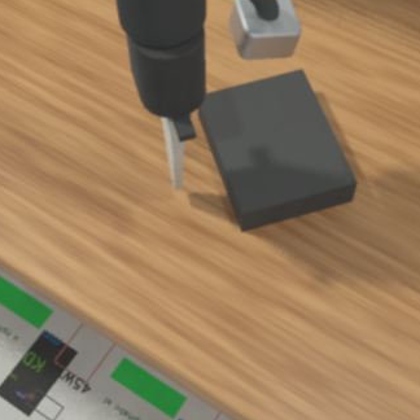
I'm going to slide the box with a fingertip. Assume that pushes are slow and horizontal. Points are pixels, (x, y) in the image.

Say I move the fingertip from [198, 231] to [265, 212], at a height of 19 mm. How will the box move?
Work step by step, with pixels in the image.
In the image, it goes mostly right.
The center of mass is at [273, 147].
The push's line passes below the center of mass.
Pushing right, below the center of mass, turns it counterclockwise.
Answer: It slides, and turns counterclockwise by about 10° (seen from above).
